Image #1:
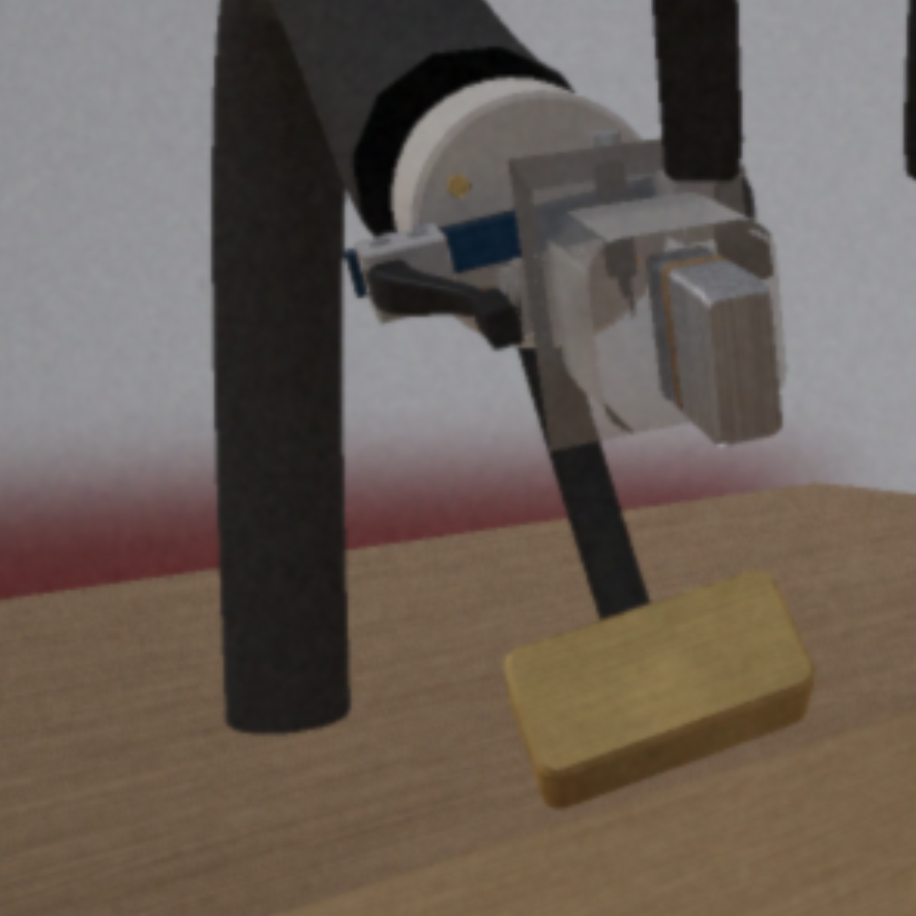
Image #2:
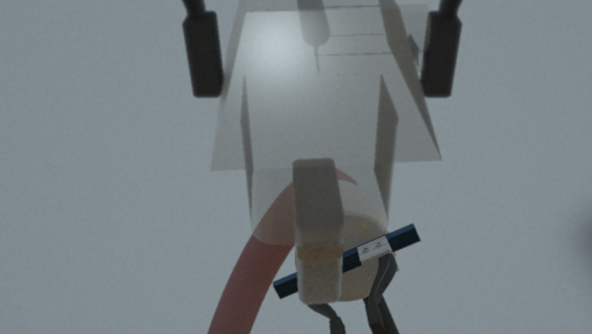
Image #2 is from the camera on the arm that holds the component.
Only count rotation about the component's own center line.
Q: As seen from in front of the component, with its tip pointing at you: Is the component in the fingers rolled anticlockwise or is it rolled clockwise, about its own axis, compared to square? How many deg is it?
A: clockwise, 5°
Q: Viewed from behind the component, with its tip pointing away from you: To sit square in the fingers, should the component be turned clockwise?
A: yes
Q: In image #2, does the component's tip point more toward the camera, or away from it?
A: away
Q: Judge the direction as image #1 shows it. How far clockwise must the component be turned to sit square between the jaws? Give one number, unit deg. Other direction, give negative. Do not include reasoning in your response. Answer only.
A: -5
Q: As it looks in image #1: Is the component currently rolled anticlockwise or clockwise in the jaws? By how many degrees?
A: clockwise, 5°
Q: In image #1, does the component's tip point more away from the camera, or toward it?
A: toward
